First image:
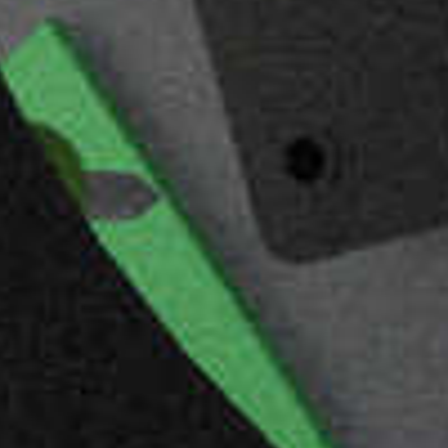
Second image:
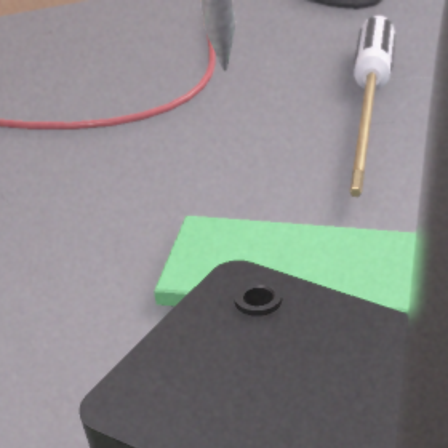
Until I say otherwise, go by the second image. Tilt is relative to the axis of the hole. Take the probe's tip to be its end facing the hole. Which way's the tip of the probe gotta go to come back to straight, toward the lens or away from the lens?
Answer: Toward

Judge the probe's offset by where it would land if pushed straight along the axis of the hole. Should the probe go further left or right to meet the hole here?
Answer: right

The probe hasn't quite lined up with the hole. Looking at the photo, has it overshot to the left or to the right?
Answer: It has overshot to the left.
